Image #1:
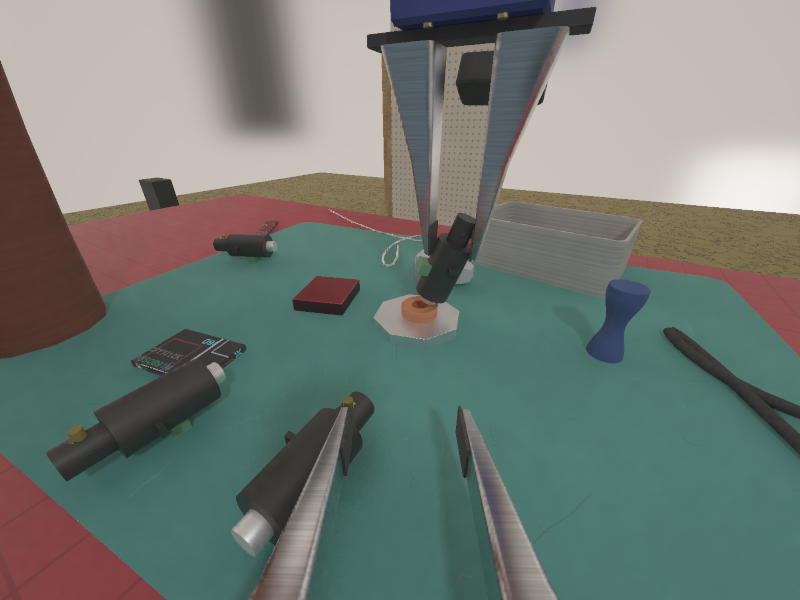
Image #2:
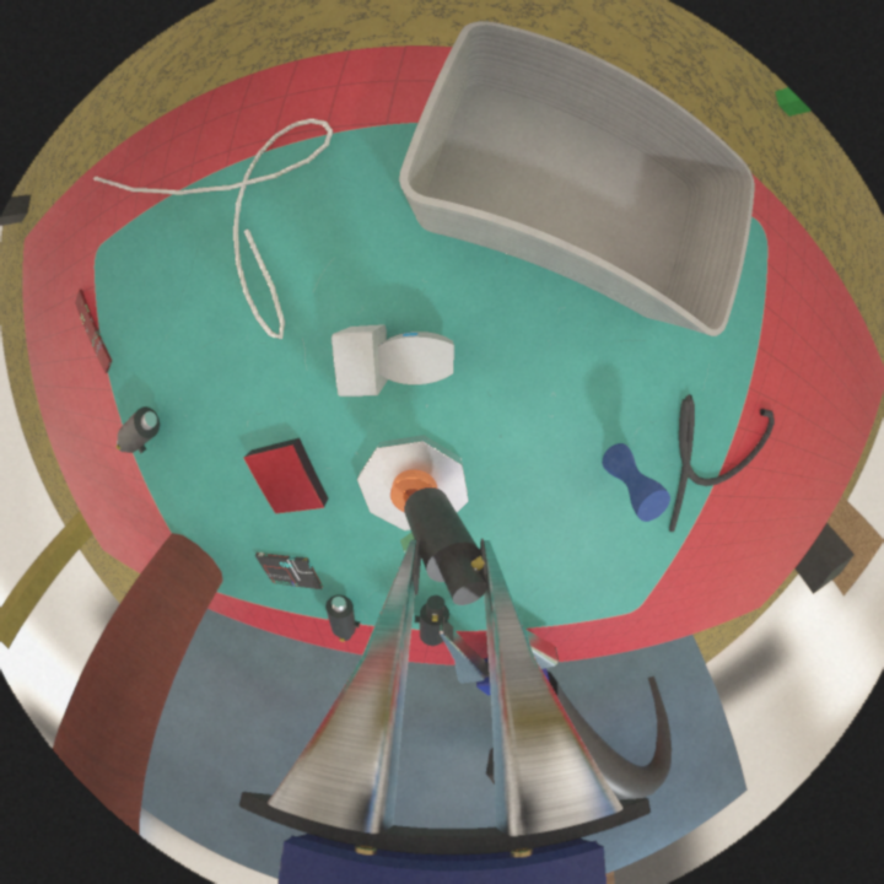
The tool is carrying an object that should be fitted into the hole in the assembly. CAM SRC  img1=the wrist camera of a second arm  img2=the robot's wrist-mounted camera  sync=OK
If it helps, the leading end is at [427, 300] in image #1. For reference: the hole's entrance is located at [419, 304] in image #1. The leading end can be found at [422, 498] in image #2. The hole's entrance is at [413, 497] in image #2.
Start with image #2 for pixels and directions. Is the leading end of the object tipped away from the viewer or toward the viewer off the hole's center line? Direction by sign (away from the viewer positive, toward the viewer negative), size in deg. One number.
5
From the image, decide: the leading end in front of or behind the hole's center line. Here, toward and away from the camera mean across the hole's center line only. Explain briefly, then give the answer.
Image #2: leading end at [422, 498], hole at [413, 497]
Image #1: leading end at [427, 300], hole at [419, 304]
Let g be the gap along the axis, d the offset away from image #2's camera, and s the offset to the right in image #2
s ≈ 5.1 mm
In image #2 it looks -0.2 mm out along the axis: 0.63 g + 0.78 d - 0.02 s = -0.2
In image #1 it looks 3.0 mm out along the axis: 0.87 g - 0.43 d - 0.24 s = 3.0
Solving: g = 3.4 mm, d = -2.9 mm
Answer: in front
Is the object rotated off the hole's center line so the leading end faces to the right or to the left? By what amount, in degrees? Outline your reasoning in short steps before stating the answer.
Leading end at [422, 498]
50 mm back along its center line: [455, 566]
If it were straight, that would be at [413, 573]
The difference has a component of 40.8 px to the right
At about 2.45 px/mm, that's 40.8 / 2.45 = 16.7 mm
Its rear end leans asin(16.7 / 50) = 20° that way, so its leading end points to the left
Answer: left, 20°
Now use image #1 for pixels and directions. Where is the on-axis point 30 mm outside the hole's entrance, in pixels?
[421, 266]
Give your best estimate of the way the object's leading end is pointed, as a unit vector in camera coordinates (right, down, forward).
[-0.32, 0.77, 0.56]
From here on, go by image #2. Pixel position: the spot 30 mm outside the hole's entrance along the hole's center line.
[407, 536]
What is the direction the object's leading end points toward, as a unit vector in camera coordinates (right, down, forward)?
[-0.32, -0.41, 0.85]
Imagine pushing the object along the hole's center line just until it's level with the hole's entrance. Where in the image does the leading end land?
[423, 494]
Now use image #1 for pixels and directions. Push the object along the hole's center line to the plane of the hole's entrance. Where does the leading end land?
[427, 304]
